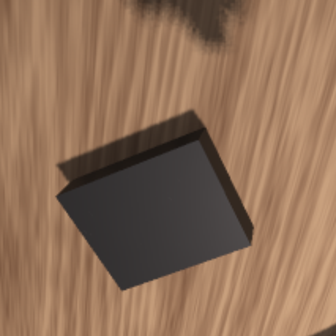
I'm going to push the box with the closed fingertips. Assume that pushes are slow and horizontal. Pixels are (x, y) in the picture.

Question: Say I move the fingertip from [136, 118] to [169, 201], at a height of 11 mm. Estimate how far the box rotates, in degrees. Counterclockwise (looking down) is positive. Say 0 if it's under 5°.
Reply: -21
